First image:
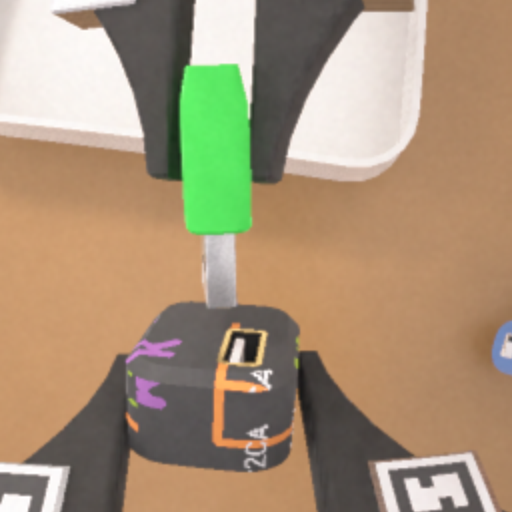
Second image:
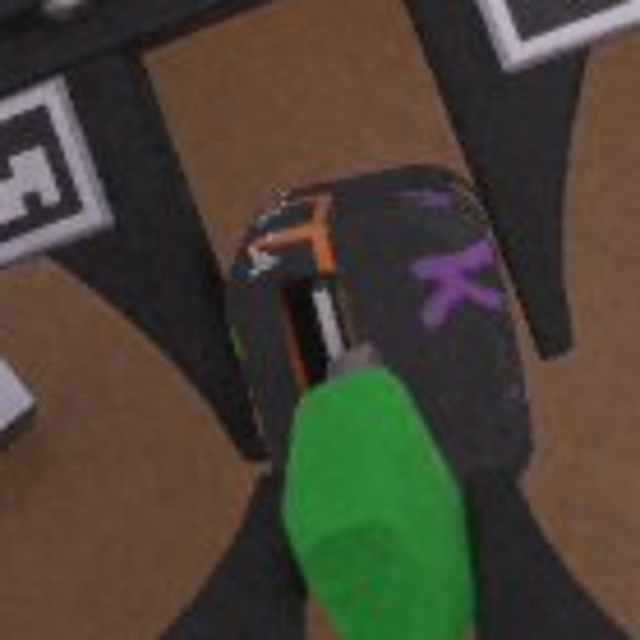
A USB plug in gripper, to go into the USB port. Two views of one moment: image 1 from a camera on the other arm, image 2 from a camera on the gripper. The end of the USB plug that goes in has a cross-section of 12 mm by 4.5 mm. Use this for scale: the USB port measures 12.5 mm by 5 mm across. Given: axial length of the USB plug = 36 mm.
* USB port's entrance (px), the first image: [243, 346]
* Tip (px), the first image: [218, 294]
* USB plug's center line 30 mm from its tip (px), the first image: [212, 105]
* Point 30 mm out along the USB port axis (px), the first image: [250, 153]
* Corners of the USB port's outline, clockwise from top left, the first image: [232, 330], [262, 332], [255, 364], [221, 361]
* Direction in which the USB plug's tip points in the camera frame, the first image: [0.03, 0.97, 0.24]
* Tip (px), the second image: [378, 405]
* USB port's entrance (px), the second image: [322, 342]
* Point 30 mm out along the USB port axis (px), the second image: [293, 493]
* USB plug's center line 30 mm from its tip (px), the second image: [380, 562]
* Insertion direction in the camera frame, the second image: [0.03, -0.24, 0.97]
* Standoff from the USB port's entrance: 7 mm
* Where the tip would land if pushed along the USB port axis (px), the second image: [381, 376]
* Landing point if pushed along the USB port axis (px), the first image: [217, 333]
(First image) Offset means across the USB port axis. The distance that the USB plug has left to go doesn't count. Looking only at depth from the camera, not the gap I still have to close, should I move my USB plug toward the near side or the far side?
Toward the near side.
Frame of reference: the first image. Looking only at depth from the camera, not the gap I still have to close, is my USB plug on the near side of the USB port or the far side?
It's on the far side.
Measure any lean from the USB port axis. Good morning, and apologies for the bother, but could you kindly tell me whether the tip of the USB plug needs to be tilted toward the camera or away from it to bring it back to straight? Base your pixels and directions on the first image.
Toward
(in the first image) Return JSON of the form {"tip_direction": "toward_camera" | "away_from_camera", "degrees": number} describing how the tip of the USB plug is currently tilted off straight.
{"tip_direction": "away_from_camera", "degrees": 2}
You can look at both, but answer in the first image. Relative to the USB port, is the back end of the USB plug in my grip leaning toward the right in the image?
No
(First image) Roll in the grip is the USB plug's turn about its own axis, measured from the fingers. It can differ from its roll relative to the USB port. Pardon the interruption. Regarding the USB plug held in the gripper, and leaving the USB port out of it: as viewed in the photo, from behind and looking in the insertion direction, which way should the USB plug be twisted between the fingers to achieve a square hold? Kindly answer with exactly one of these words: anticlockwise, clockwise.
clockwise
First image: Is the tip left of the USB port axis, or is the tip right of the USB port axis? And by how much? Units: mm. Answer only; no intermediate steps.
Left, 4 mm
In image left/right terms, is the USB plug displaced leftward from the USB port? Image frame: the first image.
Yes
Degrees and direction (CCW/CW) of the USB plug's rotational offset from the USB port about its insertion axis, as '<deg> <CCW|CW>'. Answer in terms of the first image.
13 CCW
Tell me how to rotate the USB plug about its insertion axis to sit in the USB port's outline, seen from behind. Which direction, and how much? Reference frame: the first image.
Clockwise, 13 degrees
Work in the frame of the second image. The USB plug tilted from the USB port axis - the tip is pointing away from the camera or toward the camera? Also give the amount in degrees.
Away, 3°
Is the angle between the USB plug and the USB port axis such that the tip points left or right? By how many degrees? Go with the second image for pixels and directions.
Left, 2°
